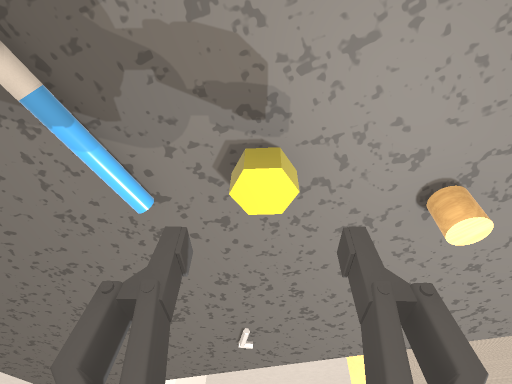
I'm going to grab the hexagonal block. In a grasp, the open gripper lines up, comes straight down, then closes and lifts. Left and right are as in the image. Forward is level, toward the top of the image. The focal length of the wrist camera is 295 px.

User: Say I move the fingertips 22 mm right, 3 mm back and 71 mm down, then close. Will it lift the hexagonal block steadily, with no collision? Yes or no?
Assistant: No
